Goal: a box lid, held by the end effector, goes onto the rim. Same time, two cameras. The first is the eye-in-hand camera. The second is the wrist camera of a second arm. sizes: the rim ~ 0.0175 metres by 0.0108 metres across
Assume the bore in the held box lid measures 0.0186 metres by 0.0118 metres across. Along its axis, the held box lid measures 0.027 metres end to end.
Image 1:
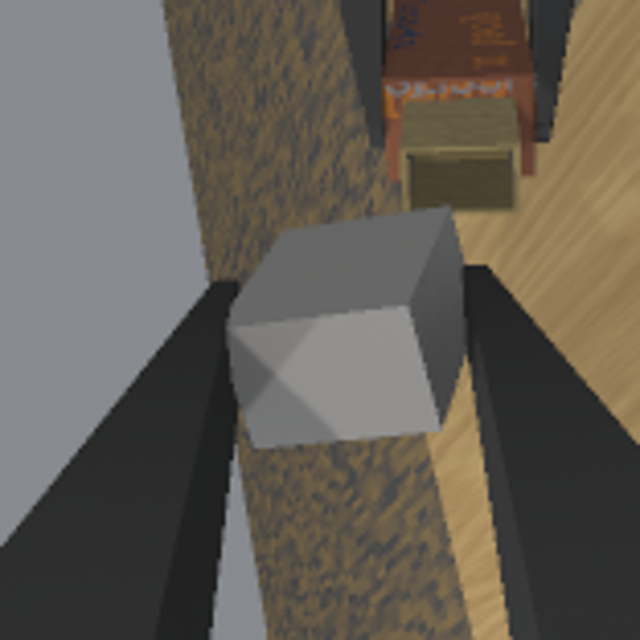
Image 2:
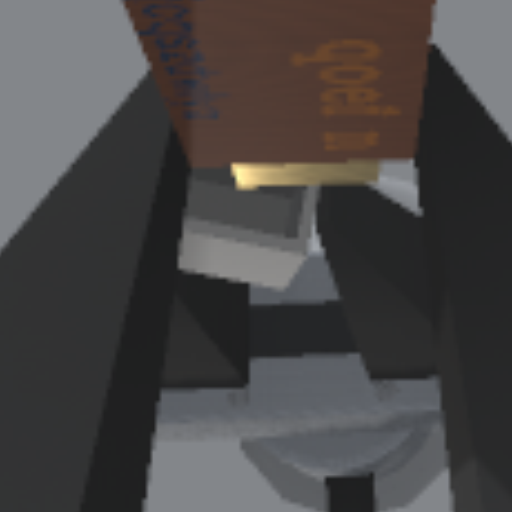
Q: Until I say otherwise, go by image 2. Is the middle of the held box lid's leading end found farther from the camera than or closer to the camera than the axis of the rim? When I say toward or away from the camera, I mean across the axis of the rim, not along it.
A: Farther
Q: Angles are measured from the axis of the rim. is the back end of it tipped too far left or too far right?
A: left
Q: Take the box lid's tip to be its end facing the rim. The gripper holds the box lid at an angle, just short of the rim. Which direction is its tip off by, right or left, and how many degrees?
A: Right, 10 degrees
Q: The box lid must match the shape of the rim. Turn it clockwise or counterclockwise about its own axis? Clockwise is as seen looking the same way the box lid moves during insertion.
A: Clockwise
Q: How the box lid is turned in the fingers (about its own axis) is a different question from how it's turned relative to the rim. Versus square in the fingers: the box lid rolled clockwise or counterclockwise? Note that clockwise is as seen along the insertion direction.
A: Counterclockwise
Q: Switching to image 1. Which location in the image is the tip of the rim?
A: [461, 181]
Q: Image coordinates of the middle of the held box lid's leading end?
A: [381, 272]
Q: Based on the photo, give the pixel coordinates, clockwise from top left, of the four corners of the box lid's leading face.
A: [283, 229], [451, 204], [479, 315], [315, 335]
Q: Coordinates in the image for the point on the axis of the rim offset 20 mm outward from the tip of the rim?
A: [462, 238]
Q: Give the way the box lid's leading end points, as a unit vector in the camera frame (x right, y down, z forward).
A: [0.21, -0.39, 0.89]
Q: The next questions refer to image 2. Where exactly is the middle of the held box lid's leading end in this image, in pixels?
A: [241, 187]
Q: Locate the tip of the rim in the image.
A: [308, 143]
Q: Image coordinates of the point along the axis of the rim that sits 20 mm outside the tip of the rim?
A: [312, 183]
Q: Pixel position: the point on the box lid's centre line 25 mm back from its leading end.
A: [226, 226]
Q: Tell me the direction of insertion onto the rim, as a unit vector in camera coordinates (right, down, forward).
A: [0.01, -0.40, -0.92]
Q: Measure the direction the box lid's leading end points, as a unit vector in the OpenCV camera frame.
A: [0.18, -0.40, -0.90]
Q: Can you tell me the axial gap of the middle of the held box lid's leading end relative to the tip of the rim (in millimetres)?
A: 26.5 mm
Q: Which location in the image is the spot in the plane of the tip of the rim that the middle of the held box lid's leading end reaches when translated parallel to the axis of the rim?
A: [225, 135]
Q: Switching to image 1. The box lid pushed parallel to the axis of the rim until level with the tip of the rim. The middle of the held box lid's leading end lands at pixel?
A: [390, 192]
